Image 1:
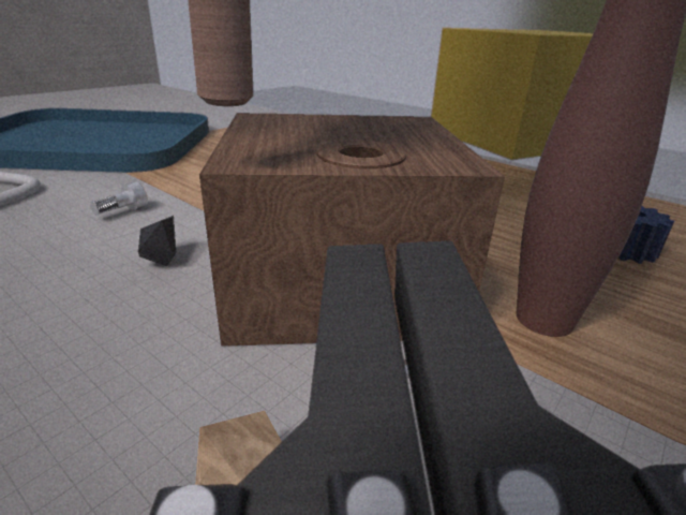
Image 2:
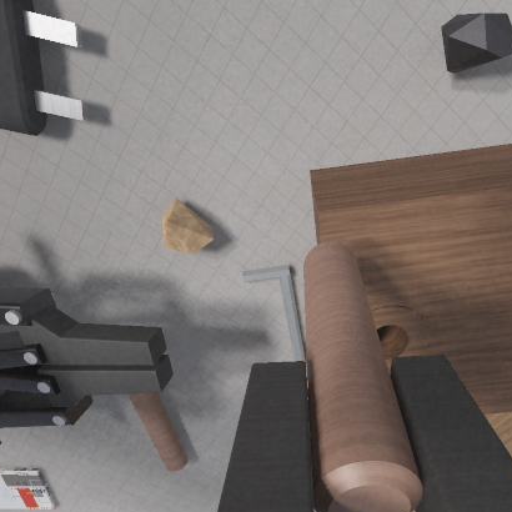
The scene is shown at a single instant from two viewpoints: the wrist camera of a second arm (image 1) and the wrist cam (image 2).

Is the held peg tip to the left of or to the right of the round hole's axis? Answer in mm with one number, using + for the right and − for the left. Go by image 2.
-10.3
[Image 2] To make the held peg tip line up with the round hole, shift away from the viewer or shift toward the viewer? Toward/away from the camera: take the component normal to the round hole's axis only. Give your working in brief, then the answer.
Image 2: tip at (329, 264), round hole at (388, 343)
Image 1: tip at (226, 102), round hole at (361, 151)
Let g be the gap along the axis, d the offset away from image 2's camera, and s the offset to the right in image 2
s ≈ -10.3 mm
In image 2 it looks -25.8 mm out along the axis: 0.56 g + 0.83 d + 0.05 s = -25.8
In image 1 it looks 10.8 mm out along the axis: 0.96 g + 0.09 d + 0.25 s = 10.8
Solving: g = 17.9 mm, d = -42.6 mm
So: away
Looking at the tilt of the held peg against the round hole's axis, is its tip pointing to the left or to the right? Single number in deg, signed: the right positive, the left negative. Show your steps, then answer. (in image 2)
Tip at (329, 264)
50 mm back along its center line: (347, 376)
If it were straight, that would be at (351, 370)
The difference has a component of 5.3 px to the left
At about 5.61 px/mm, that's 5.3 / 5.61 = 0.9 mm
Its rear end leans asin(0.9 / 50) = 1° that way, so its tip points to the right
So: 1
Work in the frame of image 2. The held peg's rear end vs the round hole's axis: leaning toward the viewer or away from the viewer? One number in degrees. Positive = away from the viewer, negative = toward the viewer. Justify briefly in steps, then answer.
If it were straight, the held peg would be seen about 22° from end-on
It's seen about 23° from end-on
Its rear end leans 23 - 22 = 1° away from the viewer, so its tip points toward the viewer
So: 1
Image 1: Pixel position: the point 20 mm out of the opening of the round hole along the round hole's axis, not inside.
(365, 87)
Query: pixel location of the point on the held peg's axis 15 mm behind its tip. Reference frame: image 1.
(222, 39)
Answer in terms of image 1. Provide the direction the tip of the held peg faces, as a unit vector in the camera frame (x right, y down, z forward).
[-0.06, 0.87, 0.50]
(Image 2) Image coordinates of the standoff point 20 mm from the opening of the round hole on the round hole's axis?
(400, 376)
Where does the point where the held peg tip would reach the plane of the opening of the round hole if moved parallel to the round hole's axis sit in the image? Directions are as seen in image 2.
(325, 242)
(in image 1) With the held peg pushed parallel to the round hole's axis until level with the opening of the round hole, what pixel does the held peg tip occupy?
(232, 168)
